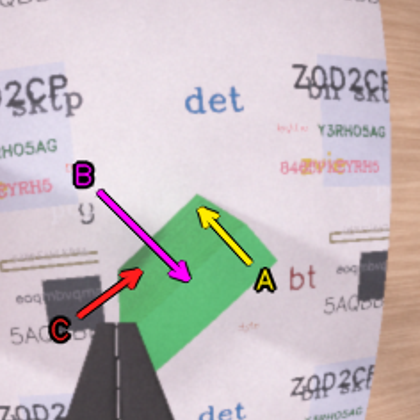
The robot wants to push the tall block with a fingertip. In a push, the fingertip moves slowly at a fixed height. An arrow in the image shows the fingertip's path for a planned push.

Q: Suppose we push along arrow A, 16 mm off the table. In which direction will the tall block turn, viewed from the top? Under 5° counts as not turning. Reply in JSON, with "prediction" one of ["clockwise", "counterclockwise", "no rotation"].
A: {"prediction": "counterclockwise"}
